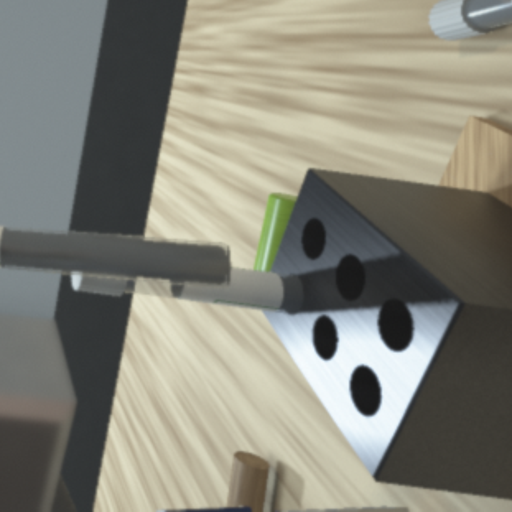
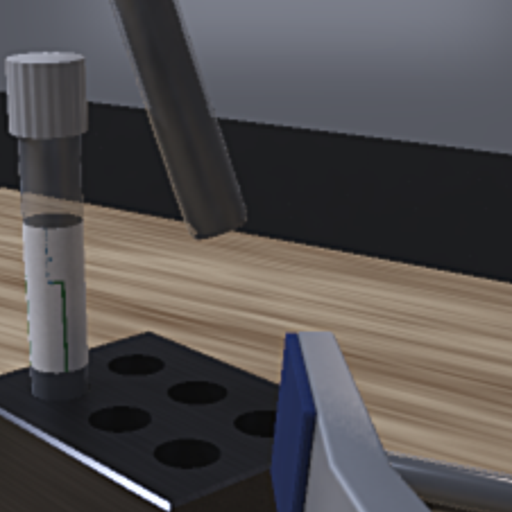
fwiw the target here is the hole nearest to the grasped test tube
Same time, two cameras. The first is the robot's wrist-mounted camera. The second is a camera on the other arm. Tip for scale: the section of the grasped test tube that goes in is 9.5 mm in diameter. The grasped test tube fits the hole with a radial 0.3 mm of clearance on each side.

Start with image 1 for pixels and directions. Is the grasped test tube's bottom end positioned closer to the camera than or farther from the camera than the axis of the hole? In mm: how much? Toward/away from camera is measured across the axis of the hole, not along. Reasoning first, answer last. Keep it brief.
Image 1: tip at [228, 265], hole at [349, 277]
Image 2: tip at [219, 229], hole at [197, 392]
Let g be the gap along the axis, d the offset away from image 1's camera, and s the offset downward in image 1
s ≈ 1.0 mm
In image 1 it looks 21.6 mm out along the axis: 0.84 g + 0.55 d = 21.6
In image 2 it looks 3.4 mm across the axis (right is positive): -0.95 d - 0.33 s = 3.4
Solving: g = 28.3 mm, d = -3.9 mm
So: 3.9 mm closer

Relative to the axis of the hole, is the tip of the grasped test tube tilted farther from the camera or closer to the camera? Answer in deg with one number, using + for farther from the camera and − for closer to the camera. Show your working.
If it were straight, the grasped test tube would be seen about 65° from end-on
It's seen about 83° from end-on
Its rear end leans 83 - 65 = 18° farther from the camera, so its tip points closer to the camera
So: -18

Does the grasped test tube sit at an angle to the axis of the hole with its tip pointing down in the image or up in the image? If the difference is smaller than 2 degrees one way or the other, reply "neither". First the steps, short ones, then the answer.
Tip at [228, 265]
30 mm back along its center line: [82, 253]
If it were straight, that would be at [86, 246]
The difference has a component of 8.2 px down in the image
At about 4.69 px/mm, that's 8.2 / 4.69 = 1.7 mm
Its rear end leans asin(1.7 / 30) = 3° that way, so its tip points up in the image
So: up

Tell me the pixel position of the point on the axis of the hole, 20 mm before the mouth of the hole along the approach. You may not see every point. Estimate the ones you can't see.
[258, 264]

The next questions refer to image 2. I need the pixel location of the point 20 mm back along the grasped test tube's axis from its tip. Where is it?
[178, 103]

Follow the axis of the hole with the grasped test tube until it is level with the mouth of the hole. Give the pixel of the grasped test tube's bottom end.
[218, 398]

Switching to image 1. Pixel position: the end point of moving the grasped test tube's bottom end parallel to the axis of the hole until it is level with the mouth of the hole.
[361, 283]
